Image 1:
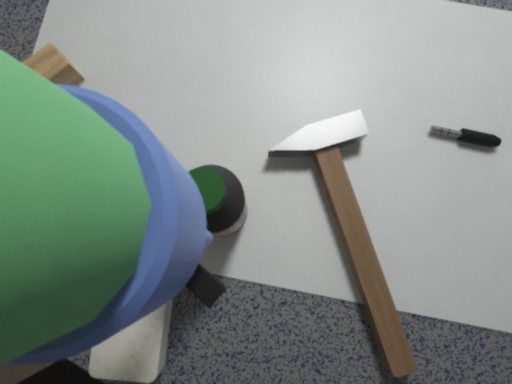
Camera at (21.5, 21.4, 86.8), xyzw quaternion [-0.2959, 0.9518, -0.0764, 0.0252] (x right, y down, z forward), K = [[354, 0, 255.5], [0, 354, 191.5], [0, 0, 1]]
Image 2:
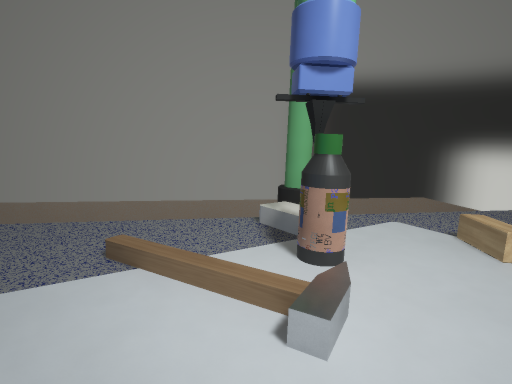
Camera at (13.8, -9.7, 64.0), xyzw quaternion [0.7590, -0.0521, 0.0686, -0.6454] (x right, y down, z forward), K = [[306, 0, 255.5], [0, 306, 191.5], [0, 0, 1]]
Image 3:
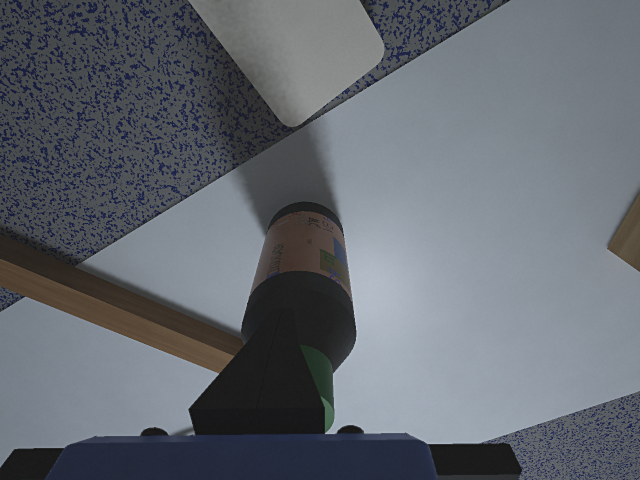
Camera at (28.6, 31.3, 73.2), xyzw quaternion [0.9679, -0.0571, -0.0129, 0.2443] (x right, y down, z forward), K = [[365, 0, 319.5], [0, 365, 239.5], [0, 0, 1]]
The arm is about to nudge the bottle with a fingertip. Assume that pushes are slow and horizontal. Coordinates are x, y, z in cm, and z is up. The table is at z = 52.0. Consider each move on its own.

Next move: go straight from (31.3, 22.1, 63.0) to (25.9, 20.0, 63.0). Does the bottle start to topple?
Yes.

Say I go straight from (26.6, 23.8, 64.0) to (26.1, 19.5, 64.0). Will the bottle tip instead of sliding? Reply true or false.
true
